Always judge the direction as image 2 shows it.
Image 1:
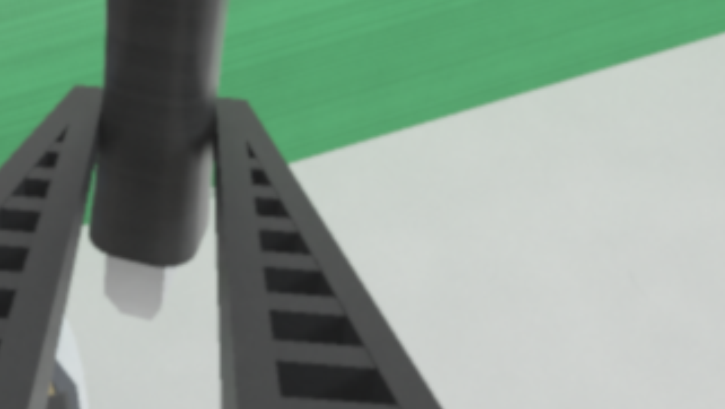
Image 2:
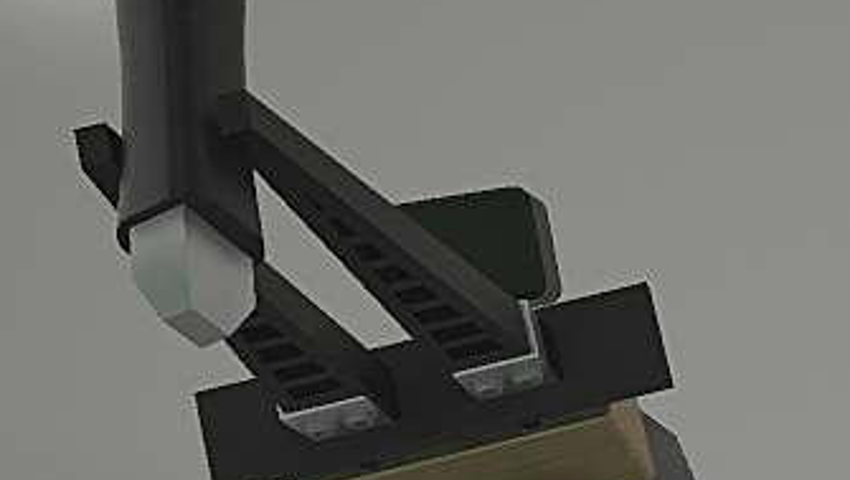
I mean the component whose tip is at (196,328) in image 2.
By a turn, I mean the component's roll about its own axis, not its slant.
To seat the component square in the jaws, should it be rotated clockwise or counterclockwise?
Clockwise
